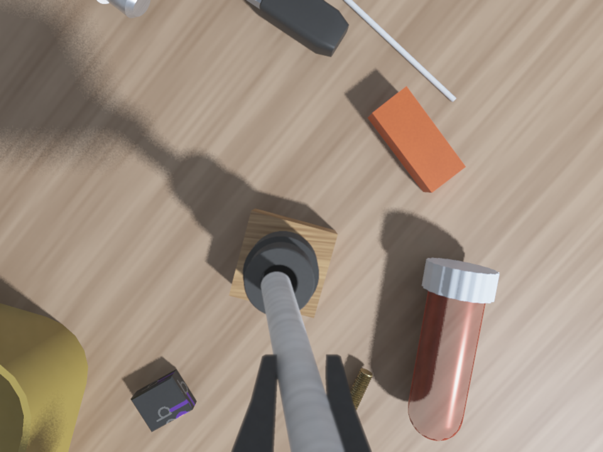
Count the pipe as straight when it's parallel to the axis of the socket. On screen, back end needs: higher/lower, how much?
Higher, 16°
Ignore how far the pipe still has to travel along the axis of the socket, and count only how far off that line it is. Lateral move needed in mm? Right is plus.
1.0 mm
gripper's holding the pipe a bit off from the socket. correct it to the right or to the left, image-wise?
to the right
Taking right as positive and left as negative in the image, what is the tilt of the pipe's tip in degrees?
-10°
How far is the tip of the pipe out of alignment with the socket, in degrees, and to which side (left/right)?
10 degrees, left
